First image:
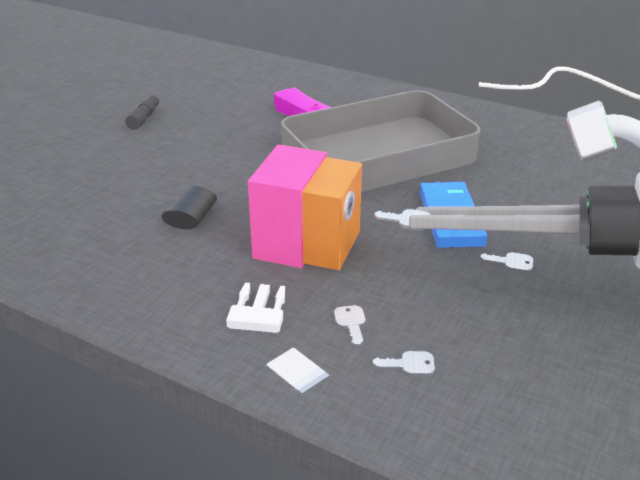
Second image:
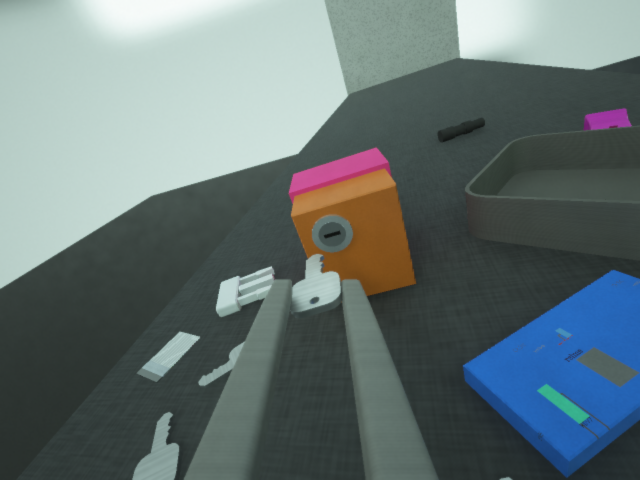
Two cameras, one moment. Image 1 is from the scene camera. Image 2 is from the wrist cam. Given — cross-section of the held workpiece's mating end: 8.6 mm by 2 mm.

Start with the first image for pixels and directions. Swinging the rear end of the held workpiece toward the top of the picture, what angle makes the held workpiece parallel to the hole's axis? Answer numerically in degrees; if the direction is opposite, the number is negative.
-2

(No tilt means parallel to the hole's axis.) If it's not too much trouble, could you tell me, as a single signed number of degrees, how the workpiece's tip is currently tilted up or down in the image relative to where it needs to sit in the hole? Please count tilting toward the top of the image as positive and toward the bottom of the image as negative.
-2°

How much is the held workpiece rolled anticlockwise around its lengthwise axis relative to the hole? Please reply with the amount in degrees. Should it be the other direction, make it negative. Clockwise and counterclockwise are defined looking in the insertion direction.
2

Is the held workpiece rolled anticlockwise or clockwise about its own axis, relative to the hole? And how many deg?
2° anticlockwise

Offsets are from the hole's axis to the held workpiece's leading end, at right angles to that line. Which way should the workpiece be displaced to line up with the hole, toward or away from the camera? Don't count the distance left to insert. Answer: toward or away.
away

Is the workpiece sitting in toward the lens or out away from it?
in

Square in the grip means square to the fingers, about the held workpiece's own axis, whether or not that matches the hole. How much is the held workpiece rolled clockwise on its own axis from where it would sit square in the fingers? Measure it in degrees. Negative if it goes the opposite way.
-20
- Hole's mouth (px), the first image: (350, 205)
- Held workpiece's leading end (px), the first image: (375, 214)
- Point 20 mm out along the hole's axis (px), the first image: (376, 210)
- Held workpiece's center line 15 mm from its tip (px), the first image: (395, 217)
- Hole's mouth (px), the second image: (332, 234)
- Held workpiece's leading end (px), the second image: (315, 256)
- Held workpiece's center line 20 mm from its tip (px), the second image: (315, 279)
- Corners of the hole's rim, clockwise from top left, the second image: (323, 235), (339, 230), (340, 234), (324, 238)
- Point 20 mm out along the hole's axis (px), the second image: (334, 253)
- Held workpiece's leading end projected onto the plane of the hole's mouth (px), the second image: (316, 235)
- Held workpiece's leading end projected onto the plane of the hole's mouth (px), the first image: (346, 209)
